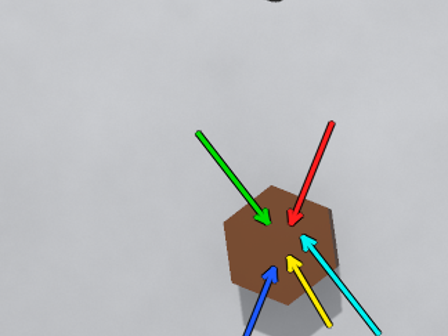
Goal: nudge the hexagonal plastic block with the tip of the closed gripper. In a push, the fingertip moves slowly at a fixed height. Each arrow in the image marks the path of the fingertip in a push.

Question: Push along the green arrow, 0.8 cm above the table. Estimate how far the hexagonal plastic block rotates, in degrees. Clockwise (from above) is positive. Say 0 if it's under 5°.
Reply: 0
